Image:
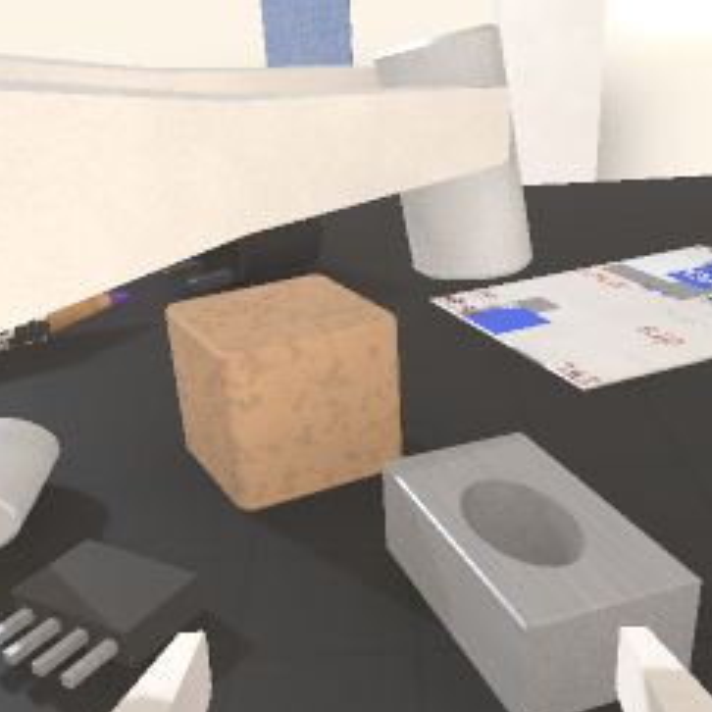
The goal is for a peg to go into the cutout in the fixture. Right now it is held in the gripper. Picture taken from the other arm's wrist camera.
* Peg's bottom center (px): (471, 265)
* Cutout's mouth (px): (520, 520)
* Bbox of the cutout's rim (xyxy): [460, 479, 585, 567]
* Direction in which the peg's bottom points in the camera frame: [0.21, 0.90, 0.38]
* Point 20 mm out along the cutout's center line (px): (522, 429)
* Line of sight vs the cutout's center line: 59.0°
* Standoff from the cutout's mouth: 46 mm
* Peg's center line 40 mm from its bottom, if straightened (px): (471, 43)
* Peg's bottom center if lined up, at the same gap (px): (526, 298)
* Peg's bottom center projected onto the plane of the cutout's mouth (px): (471, 470)

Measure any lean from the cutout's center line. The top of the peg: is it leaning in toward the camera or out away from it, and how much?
Out away from the camera, 5.0 degrees

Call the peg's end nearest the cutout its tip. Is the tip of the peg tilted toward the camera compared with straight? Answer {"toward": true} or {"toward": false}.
{"toward": true}

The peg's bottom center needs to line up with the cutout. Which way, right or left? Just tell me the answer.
Right

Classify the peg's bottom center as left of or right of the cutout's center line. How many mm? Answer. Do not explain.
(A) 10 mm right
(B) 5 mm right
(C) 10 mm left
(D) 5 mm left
C

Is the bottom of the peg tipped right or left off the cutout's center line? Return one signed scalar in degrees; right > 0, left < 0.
9.7

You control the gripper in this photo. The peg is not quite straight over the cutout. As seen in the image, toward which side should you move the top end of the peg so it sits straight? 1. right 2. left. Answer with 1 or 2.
1

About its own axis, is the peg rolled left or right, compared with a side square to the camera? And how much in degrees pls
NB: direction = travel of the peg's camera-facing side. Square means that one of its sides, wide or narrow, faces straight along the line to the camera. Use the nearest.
Right, 24.7°

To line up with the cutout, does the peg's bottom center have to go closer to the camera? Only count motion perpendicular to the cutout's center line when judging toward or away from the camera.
Yes

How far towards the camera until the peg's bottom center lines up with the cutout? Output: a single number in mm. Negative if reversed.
21
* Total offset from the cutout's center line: 23 mm
